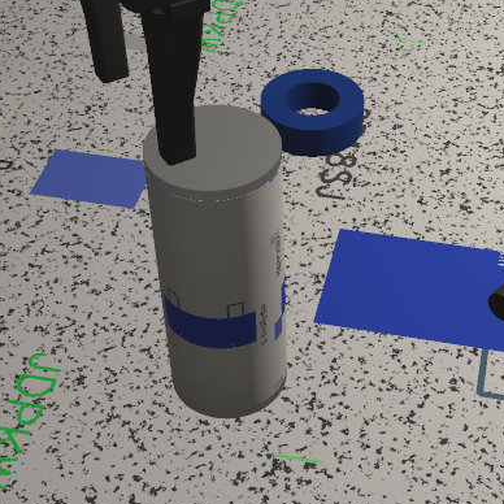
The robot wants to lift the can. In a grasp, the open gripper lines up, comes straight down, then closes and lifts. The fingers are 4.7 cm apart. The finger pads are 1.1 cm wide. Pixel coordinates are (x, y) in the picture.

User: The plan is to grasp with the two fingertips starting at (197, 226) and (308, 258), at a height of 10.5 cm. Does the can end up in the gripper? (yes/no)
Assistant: no
